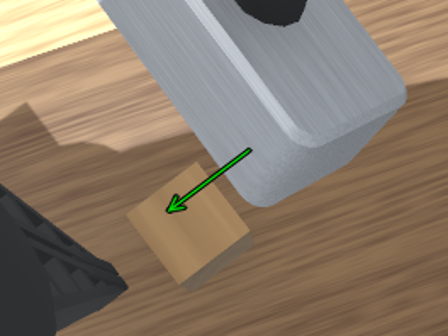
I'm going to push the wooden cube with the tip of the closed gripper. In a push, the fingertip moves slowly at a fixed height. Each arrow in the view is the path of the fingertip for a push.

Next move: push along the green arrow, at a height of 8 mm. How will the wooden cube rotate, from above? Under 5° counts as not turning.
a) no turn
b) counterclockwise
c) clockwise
b

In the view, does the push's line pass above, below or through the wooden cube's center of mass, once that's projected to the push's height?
Above it

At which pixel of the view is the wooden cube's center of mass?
(194, 230)

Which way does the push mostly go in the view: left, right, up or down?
left

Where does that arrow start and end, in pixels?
From (249, 150) to (169, 210)
